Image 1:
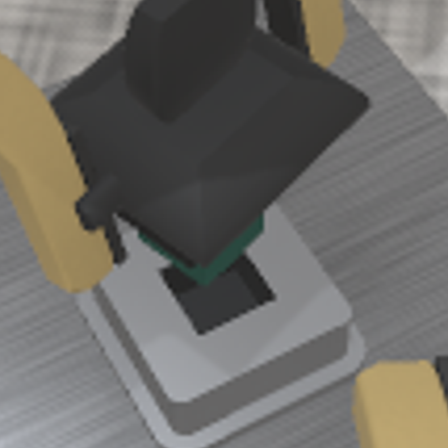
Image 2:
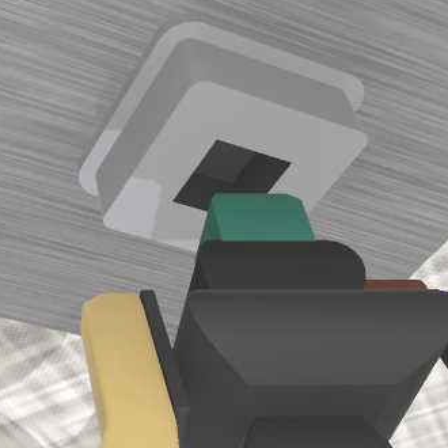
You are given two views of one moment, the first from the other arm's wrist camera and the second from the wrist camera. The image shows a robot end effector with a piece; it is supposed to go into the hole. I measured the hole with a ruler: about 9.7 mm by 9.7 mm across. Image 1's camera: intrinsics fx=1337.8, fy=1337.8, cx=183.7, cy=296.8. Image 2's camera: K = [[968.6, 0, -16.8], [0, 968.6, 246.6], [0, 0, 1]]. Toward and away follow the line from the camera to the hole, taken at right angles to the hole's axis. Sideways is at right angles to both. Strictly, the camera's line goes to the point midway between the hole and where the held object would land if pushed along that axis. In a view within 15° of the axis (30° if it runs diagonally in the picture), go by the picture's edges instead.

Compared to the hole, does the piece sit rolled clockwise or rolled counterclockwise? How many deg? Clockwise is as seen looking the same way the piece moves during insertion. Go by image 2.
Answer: Counterclockwise, 20 degrees
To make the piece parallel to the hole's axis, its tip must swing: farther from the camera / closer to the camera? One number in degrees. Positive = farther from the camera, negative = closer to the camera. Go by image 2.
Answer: 1
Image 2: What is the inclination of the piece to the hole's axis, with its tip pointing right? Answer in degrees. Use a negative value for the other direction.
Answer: 1
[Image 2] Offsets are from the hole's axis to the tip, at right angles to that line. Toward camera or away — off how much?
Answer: 1.4 mm toward the camera.
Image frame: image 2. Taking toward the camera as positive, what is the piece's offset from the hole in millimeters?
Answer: 1.4 mm
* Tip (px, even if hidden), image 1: [201, 244]
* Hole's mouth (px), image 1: [216, 284]
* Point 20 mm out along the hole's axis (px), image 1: [211, 172]
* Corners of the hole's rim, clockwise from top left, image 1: [157, 270], [233, 234], [277, 298], [199, 336]
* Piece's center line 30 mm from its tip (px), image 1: [192, 52]
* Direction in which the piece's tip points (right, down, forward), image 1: [0.04, 0.52, 0.86]
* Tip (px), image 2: [242, 219]
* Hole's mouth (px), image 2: [231, 182]
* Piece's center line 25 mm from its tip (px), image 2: [302, 419]
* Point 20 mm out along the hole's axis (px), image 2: [275, 318]
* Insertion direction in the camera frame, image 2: [-0.04, -0.71, 0.70]
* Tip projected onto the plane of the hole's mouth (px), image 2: [227, 173]
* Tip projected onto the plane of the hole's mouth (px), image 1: [204, 281]
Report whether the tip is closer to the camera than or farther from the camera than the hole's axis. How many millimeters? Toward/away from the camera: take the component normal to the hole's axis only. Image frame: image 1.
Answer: Farther, 0.4 mm
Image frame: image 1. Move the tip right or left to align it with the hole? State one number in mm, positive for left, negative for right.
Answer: -1.4
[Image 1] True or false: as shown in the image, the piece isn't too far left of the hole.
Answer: False
